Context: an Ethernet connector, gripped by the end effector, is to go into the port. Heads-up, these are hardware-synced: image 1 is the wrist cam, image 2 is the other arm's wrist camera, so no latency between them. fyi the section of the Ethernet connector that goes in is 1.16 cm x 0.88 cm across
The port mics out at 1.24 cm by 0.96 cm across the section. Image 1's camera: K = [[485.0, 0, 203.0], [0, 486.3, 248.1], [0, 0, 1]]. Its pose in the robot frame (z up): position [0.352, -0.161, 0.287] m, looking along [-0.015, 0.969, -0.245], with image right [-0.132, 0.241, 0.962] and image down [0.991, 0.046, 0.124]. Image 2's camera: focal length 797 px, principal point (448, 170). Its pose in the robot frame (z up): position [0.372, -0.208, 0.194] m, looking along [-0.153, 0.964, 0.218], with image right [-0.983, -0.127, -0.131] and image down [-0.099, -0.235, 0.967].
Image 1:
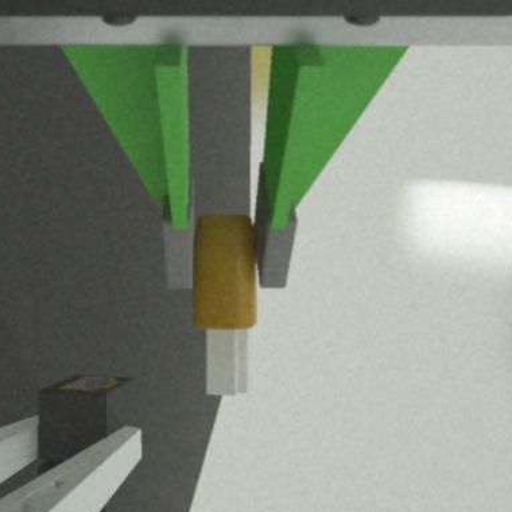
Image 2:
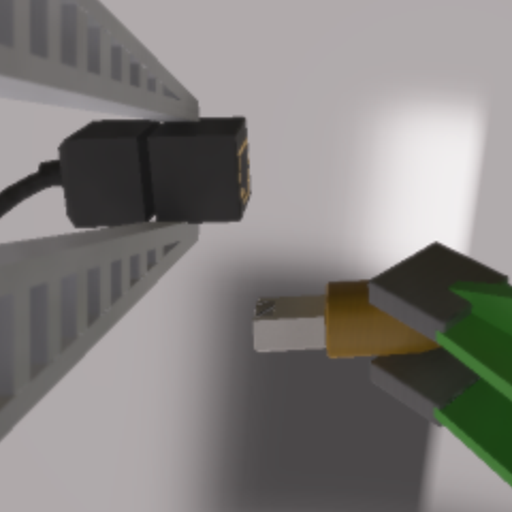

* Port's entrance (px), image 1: (89, 383)
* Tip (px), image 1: (225, 389)
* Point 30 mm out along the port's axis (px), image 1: (90, 263)
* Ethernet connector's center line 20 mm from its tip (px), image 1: (225, 304)
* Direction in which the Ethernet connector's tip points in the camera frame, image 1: [0.00, 1.00, -0.05]
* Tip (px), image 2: (256, 323)
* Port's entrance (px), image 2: (244, 167)
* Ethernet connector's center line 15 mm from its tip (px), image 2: (326, 319)
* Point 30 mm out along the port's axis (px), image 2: (392, 162)
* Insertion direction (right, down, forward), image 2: [-0.99, 0.03, -0.12]
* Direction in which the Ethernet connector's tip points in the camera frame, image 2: [-0.99, 0.03, -0.12]
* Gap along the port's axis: 0 mm
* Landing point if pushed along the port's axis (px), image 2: (255, 323)
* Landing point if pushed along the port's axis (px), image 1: (225, 390)
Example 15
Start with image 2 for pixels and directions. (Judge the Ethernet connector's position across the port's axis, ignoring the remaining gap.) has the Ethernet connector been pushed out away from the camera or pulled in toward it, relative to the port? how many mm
pushed out away from the camera, 13 mm
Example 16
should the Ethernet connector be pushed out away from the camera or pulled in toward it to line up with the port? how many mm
pulled in toward the camera, 13 mm
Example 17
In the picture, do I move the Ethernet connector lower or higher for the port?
Move it higher in the picture.
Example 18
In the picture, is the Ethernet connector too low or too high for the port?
It's too low in the picture.
